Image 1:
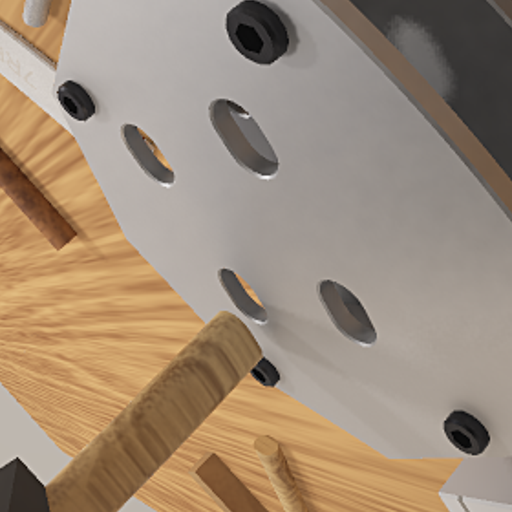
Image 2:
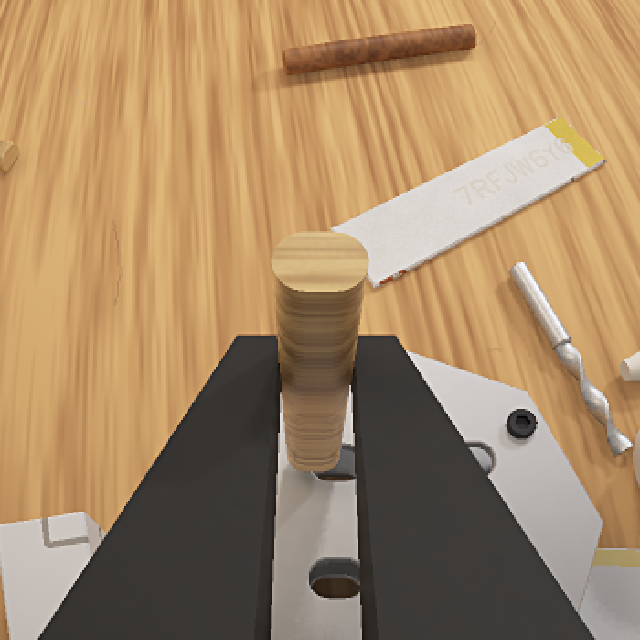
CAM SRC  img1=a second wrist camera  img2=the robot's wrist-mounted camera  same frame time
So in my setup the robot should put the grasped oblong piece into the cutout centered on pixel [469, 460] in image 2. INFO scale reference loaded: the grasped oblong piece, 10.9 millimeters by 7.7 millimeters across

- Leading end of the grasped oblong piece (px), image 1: (239, 335)
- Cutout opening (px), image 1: (147, 155)
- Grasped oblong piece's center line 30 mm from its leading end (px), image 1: (115, 465)
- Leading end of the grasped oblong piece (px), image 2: (313, 454)
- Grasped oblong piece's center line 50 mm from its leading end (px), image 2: (316, 359)
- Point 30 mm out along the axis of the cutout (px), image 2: (499, 403)
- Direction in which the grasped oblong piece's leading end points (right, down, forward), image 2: [-0.01, 0.58, 0.81]
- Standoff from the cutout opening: 4.1 mm
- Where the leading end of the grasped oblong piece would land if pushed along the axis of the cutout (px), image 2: (313, 460)
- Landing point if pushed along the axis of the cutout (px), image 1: (255, 319)
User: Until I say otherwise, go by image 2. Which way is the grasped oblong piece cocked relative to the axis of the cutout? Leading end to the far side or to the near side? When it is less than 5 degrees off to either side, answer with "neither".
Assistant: neither
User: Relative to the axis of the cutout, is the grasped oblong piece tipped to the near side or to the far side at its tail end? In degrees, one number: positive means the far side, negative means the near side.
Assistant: -4
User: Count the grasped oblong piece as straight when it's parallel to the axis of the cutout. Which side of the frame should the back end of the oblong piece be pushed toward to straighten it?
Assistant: Left
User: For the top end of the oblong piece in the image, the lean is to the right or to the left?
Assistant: right
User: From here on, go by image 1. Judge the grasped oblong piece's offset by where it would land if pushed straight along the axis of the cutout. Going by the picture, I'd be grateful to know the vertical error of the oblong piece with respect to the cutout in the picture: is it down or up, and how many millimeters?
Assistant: Down, 30.4 mm
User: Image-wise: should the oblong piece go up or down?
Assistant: Up
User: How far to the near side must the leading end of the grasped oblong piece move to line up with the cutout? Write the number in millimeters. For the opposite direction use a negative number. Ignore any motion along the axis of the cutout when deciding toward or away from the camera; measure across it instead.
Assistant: 13.0
